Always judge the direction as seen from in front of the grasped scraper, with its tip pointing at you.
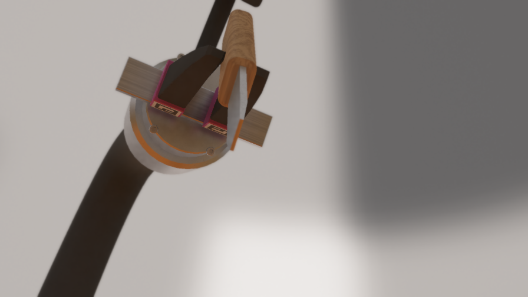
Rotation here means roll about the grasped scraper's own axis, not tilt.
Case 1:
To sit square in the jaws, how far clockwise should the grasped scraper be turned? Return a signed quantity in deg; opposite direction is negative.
9

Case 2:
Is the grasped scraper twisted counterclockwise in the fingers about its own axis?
Yes
